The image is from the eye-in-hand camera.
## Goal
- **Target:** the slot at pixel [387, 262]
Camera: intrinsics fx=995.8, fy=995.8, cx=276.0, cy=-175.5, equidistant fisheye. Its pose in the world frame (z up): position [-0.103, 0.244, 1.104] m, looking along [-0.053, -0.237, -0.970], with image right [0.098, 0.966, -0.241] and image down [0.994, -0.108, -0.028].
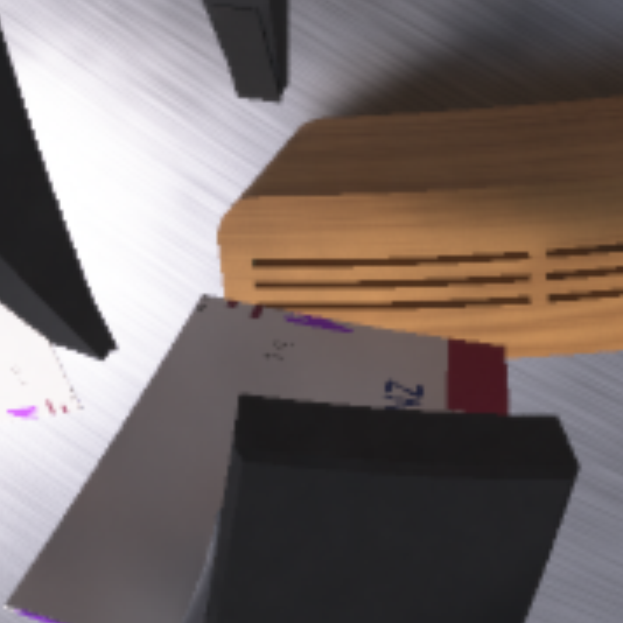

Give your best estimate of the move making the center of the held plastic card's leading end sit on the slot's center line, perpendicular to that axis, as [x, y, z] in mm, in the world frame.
[-2.7, 3.3, 0.0]

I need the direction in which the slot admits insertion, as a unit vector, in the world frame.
[0.00, 0.00, -1.00]

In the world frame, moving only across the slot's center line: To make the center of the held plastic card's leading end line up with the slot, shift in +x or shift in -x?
-x

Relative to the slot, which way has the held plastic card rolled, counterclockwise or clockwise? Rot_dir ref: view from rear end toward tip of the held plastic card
Clockwise

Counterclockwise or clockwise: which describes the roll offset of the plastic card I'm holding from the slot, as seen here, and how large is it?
Clockwise, 14°.

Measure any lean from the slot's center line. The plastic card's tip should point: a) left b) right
b

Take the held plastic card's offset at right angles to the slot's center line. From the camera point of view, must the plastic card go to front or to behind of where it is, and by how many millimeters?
To front, 3.8 mm

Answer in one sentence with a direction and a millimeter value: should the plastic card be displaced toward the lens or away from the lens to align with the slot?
It should be displaced 3.8 mm toward the lens.
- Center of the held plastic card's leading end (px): (352, 324)
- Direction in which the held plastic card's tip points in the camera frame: [0.18, 0.03, 0.98]
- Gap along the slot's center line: 22.4 mm
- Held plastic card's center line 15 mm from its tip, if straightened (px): (336, 364)
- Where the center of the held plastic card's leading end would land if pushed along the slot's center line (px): (372, 274)
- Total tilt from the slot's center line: 4°
